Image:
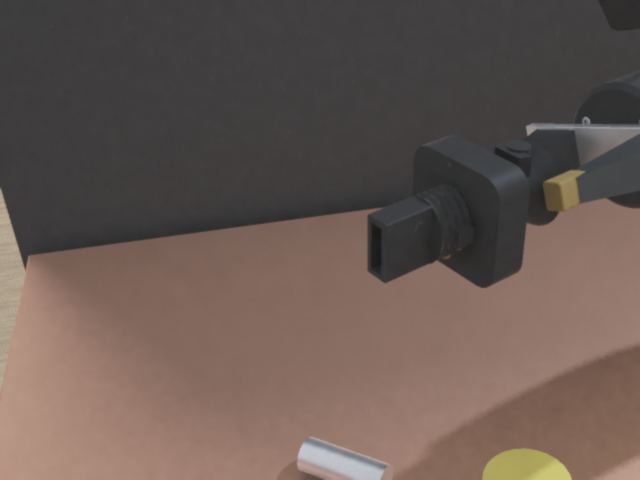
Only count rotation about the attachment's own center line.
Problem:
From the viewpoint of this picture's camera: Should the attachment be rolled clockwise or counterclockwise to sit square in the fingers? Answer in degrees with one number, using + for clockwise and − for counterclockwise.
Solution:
-19.5
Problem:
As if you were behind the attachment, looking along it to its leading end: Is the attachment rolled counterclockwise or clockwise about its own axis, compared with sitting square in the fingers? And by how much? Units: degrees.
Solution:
19.5° counterclockwise
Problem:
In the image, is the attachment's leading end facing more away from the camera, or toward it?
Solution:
toward
